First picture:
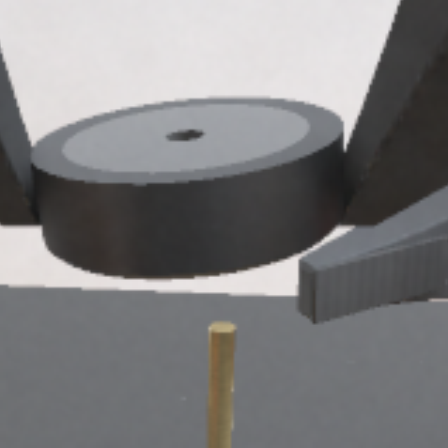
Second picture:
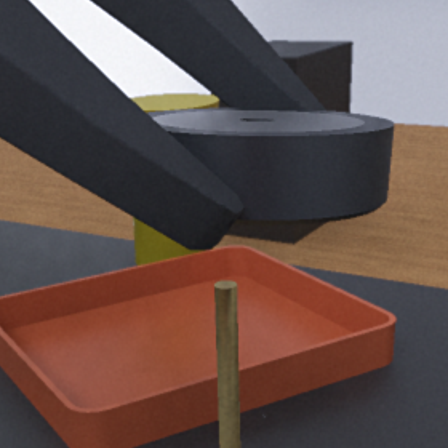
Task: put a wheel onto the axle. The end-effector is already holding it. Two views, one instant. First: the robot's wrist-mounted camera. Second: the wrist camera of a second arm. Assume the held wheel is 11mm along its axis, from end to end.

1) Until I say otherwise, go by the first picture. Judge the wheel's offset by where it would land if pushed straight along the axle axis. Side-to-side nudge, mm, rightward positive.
4 mm
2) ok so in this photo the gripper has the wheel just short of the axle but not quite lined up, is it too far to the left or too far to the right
too far to the left
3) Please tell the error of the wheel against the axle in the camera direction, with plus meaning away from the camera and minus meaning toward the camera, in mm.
+3 mm
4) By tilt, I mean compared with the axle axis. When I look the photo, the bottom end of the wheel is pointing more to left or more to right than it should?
right
